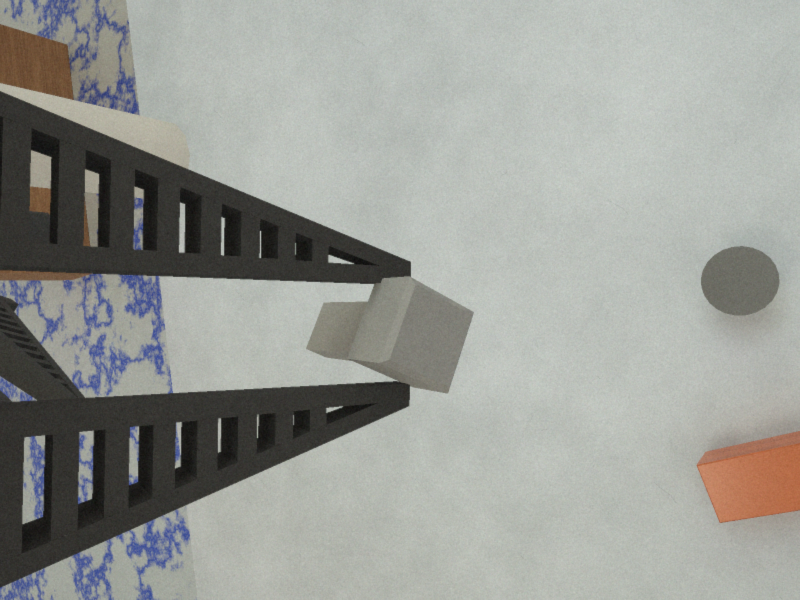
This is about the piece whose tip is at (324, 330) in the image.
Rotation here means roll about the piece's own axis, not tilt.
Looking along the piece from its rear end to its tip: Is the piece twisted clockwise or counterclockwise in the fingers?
clockwise
